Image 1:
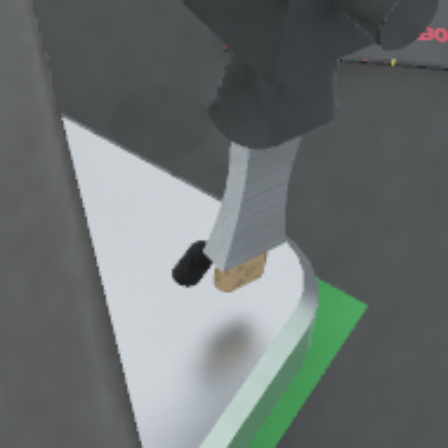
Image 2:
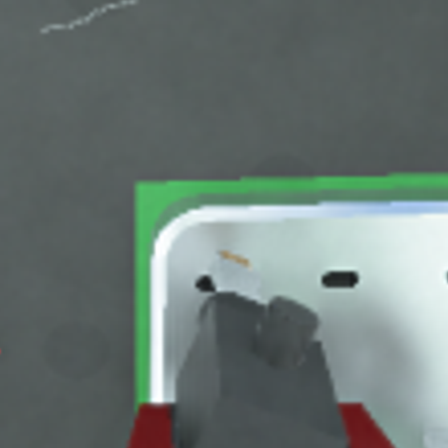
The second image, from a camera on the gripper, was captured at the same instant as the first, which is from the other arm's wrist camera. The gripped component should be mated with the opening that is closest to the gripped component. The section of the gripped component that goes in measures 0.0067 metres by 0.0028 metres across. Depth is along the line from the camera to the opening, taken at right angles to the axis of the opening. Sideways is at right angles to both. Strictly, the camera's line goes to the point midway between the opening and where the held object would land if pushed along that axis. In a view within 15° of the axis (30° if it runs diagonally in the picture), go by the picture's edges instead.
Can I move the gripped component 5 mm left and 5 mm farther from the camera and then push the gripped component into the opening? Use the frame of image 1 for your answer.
No. Tilt the gripped component's back end 2° left and 6° closer to the camera, pivoting on its tip. Roll it 22° counterclockwise, as seen from its back end. Then make that move, and guide it straight in.
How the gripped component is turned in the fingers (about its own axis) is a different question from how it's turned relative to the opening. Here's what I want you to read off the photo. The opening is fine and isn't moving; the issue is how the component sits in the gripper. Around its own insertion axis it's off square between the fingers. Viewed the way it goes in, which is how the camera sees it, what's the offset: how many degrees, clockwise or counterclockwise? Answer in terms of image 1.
22 degrees clockwise
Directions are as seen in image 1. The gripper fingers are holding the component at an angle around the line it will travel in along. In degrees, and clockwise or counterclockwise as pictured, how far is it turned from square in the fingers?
22 degrees, clockwise
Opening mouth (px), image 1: (194, 263)
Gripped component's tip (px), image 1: (238, 277)
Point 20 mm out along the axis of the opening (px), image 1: (208, 154)
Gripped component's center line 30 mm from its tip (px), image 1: (277, 86)
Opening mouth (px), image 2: (215, 283)
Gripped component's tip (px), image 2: (233, 261)
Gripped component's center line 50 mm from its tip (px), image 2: (251, 393)
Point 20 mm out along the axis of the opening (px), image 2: (231, 328)
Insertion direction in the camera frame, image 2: [-0.06, -0.36, 0.93]
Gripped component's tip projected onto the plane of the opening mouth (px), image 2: (229, 250)
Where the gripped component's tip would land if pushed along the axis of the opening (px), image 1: (233, 306)
